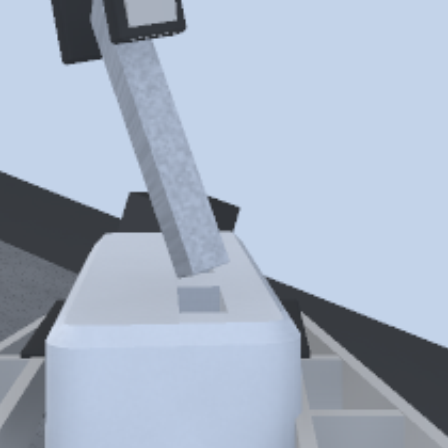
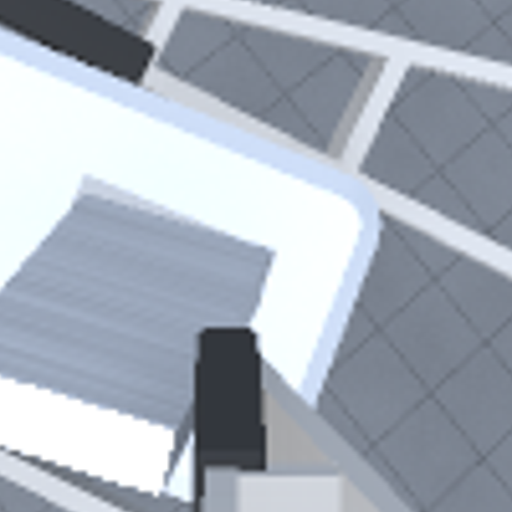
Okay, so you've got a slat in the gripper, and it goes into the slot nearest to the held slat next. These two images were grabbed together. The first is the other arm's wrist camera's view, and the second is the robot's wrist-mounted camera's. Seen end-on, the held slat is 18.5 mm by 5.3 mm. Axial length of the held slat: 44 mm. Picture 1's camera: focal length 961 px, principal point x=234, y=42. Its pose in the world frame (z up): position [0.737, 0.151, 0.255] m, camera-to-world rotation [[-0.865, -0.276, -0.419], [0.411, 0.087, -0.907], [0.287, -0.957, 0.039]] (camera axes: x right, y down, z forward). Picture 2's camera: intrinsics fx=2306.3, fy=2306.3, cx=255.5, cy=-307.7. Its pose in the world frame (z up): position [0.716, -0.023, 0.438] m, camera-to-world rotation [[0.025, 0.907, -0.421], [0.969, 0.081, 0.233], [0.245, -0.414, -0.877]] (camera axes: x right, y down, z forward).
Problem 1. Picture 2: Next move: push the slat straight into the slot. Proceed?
No. Tilt the slat's tail end 15° right and 14° up in the image, pivoting on its tip. Roll it 8° clockwise, as seen from its tail end. Then slide it straight in.
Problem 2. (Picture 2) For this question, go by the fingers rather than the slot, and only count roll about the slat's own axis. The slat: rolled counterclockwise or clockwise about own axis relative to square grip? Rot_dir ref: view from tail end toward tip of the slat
clockwise
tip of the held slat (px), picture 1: x=202, y=271
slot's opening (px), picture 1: x=200, y=298
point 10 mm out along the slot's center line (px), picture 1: x=200, y=229
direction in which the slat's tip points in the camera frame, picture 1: [0.34, 0.92, -0.19]
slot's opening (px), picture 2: x=166, y=246
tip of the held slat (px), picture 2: x=172, y=247
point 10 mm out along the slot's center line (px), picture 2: x=172, y=252
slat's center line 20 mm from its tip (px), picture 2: x=123, y=319
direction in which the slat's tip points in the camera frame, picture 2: [0.17, -0.07, 0.98]
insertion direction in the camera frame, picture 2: [-0.09, 0.18, 0.98]
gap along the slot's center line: 4 mm
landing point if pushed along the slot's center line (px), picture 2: x=169, y=244
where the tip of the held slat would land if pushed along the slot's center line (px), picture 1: x=202, y=298
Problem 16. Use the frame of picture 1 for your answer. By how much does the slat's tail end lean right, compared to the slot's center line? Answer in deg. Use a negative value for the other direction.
-19
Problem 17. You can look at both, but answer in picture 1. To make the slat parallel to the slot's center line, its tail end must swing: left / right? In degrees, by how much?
19° right
